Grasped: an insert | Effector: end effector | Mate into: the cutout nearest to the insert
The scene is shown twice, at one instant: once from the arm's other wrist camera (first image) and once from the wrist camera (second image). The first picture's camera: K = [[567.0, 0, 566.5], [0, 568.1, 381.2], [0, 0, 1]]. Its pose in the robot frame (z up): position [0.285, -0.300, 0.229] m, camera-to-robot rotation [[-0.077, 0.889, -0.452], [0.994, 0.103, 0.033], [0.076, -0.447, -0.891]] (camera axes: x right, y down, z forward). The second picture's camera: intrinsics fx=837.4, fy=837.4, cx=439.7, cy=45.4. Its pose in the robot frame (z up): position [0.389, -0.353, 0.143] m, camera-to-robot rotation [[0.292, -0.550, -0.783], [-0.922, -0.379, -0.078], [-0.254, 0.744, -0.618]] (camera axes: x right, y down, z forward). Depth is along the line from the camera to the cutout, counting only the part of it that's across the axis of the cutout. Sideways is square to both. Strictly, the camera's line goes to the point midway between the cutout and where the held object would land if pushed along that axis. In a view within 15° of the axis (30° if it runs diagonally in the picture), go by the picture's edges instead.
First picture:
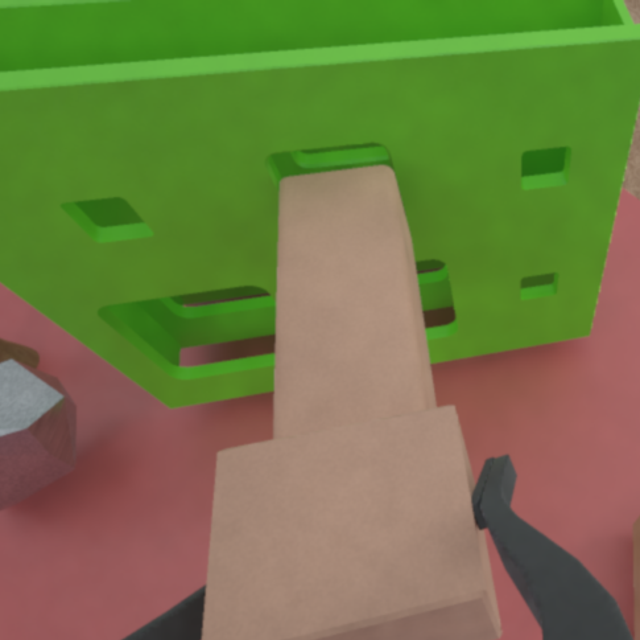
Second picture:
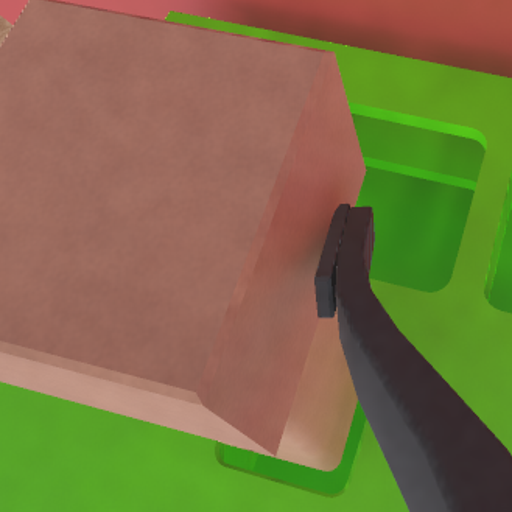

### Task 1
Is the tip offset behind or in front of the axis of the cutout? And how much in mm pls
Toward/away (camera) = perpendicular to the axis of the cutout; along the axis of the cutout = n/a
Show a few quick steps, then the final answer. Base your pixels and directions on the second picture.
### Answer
The second picture: tip at (295, 387), cutout at (301, 408)
The first picture: tip at (350, 215), cutout at (341, 193)
Let g be the gap along the axis, d the offset away from the second picture's camera, and s the offset to the right in the second picture
s ≈ 0.7 mm
In the second picture it looks 5.3 mm out along the axis: 0.32 g + 0.95 d = 5.3
In the first picture it looks 6.8 mm out along the axis: 0.7 g + 0.4 d + 0.59 s = 6.8
Solving: g = 7.4 mm, d = 3.1 mm
Answer: behind, 3.1 mm

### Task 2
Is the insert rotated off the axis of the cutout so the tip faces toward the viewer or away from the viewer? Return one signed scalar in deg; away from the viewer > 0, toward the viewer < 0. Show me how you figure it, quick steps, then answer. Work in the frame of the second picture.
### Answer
If it were straight, the insert would be seen about 20° from end-on
It's seen about 16° from end-on
Its tail end leans 20 - 16 = 4° toward the viewer, so its tip points away from the viewer
Answer: 4

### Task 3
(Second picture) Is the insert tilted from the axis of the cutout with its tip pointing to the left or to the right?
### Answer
right

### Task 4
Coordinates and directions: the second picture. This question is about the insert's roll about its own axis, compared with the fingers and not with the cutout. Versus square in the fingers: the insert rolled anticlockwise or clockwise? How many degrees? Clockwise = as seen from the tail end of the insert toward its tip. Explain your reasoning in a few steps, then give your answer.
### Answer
Across its tip, its midline runs from (272, 457) to (315, 323)
Square in the fingers, that would run from (291, 458) to (298, 321)
So it's rolled about 16° clockwise
Answer: clockwise, 16°

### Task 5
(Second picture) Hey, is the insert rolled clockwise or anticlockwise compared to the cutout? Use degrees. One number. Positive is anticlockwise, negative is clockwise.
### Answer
1

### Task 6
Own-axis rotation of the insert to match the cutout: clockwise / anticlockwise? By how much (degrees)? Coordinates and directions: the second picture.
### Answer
clockwise, 1°
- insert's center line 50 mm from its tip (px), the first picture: (359, 334)
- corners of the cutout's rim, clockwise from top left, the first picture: (264, 156), (384, 143), (404, 222), (303, 236)
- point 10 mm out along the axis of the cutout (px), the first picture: (343, 216)
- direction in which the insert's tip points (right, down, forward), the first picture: [-0.25, -0.82, 0.52]
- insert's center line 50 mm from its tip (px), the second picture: (250, 336)
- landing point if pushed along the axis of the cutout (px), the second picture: (299, 396)
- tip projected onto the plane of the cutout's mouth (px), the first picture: (349, 198)

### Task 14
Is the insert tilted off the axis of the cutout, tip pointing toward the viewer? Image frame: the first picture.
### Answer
no

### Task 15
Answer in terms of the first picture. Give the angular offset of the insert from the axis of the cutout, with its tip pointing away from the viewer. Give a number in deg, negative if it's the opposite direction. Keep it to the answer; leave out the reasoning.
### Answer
6

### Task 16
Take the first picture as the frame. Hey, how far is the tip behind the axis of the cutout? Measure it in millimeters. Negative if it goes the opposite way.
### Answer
2.3

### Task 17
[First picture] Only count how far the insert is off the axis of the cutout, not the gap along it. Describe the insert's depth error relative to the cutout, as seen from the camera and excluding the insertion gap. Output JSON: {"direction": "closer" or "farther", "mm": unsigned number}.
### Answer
{"direction": "farther", "mm": 2.3}
